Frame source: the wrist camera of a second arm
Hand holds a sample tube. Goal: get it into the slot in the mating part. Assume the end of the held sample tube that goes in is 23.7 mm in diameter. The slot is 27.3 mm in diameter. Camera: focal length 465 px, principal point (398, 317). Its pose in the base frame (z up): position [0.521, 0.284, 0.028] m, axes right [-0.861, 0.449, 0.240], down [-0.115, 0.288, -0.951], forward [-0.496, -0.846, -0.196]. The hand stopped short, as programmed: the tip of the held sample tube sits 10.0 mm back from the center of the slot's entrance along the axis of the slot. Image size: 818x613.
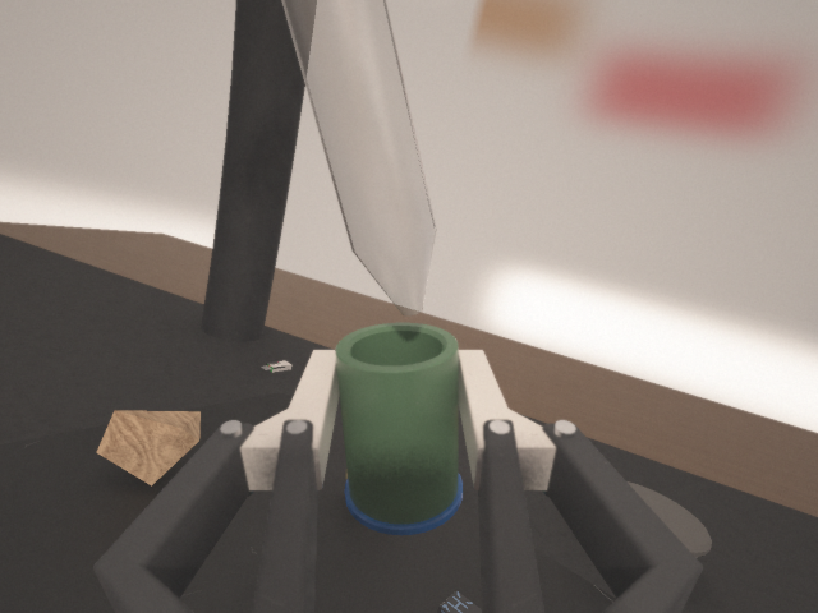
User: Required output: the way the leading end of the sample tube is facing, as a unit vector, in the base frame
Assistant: [-0.46, 0.12, -0.88]
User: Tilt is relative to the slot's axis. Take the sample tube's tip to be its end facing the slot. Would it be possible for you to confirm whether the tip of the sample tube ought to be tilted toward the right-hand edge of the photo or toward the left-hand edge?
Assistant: It ought to be tilted toward the left-hand edge.
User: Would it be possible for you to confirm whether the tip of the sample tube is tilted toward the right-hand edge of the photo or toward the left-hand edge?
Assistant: It is tilted toward the right-hand edge.
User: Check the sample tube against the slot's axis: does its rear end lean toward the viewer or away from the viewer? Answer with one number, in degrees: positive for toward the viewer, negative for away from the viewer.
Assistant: -2
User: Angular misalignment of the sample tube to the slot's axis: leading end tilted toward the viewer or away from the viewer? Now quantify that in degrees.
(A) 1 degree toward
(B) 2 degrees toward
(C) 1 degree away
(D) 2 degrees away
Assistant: B
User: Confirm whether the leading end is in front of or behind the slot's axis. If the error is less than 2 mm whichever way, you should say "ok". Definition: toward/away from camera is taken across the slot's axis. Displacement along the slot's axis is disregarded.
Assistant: ok
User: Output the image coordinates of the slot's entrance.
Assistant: (396, 343)
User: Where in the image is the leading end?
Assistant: (412, 312)
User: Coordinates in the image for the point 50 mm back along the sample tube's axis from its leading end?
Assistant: (366, 129)
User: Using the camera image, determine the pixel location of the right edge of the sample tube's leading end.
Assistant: (422, 309)
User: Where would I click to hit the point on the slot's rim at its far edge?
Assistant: (396, 327)
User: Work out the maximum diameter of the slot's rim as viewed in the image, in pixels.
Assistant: 93 px
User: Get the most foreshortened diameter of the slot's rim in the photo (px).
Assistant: 36 px
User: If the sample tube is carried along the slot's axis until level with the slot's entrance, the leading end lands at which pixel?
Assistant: (413, 344)
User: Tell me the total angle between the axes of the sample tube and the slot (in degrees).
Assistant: 12 degrees
